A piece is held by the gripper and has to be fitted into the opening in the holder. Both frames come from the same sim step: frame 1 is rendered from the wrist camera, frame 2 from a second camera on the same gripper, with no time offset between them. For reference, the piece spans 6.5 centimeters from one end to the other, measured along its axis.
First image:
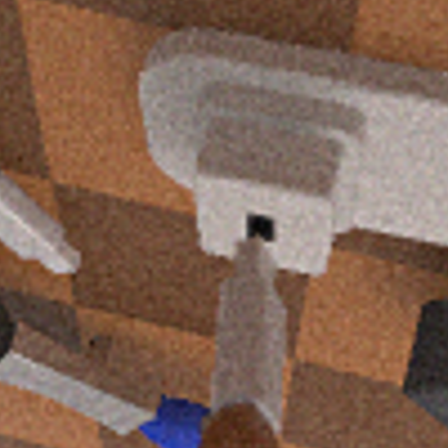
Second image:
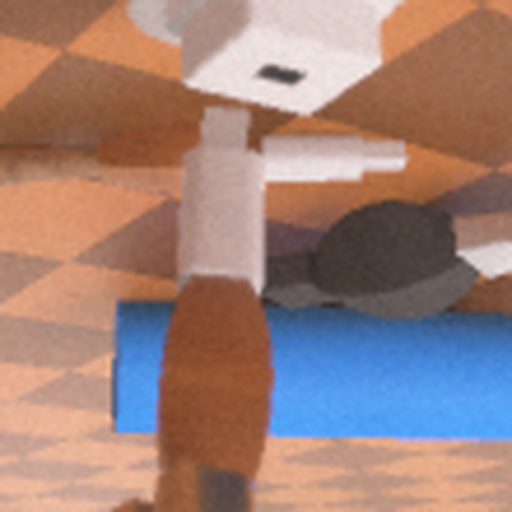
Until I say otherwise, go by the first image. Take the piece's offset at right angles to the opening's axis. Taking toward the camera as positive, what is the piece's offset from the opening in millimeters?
8.4 mm
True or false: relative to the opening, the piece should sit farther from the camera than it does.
True
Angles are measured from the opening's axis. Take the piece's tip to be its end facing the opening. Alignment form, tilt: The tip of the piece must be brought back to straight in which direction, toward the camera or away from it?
The tip must be brought back 11° toward the camera.
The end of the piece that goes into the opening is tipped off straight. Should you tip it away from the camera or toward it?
toward
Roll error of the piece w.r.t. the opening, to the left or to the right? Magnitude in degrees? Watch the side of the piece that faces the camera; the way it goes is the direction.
Unclear from this view: somewhere between 48 deg left and 15 deg left. I'd look again from closer, or from another side.
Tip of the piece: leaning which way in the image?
Left
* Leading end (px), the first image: (255, 250)
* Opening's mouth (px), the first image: (260, 227)
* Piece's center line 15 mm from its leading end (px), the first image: (249, 360)
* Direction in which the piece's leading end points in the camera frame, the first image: [0.07, -0.89, 0.45]
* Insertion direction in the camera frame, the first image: [0.26, -0.93, 0.28]
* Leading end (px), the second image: (225, 116)
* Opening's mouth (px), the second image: (280, 75)
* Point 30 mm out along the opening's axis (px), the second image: (288, 321)
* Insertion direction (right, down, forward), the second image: [0.01, -0.98, 0.21]
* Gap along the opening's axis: 7.7 mm
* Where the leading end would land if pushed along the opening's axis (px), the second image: (224, 54)
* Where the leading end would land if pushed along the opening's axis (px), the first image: (272, 192)
